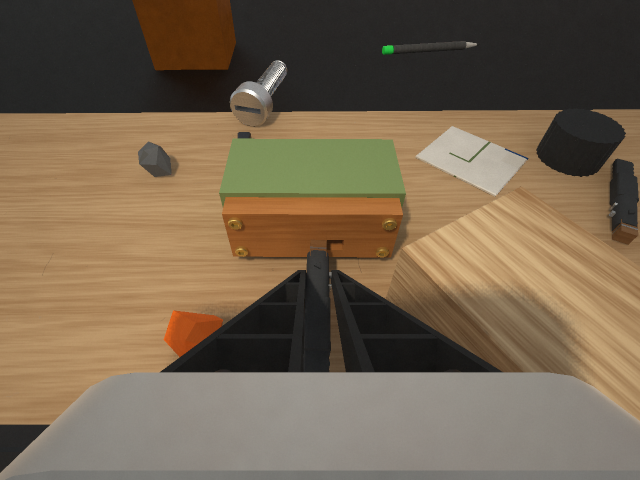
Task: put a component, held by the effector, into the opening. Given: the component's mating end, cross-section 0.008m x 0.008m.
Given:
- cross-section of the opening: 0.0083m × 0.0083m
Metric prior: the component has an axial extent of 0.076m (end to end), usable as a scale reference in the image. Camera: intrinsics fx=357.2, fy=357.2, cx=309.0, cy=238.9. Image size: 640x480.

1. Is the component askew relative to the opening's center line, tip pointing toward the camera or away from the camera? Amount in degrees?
toward, 2 deg
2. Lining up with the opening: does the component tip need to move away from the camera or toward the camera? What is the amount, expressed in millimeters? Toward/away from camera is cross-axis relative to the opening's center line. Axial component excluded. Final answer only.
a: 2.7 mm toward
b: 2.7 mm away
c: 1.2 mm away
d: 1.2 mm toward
c
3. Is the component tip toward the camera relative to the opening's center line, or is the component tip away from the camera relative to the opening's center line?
toward
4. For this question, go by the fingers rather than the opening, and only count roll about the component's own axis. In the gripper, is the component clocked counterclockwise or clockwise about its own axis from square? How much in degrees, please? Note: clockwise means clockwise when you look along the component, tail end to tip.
clockwise, 2 deg
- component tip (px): (318, 244)
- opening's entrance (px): (335, 245)
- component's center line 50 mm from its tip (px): (316, 339)
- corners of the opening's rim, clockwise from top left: (327, 239), (343, 239), (342, 250), (326, 250)
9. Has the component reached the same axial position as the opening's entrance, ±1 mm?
yes
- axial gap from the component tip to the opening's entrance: 0.3 mm
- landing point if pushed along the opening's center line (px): (318, 244)
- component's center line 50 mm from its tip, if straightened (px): (319, 337)
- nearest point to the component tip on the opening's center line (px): (335, 245)
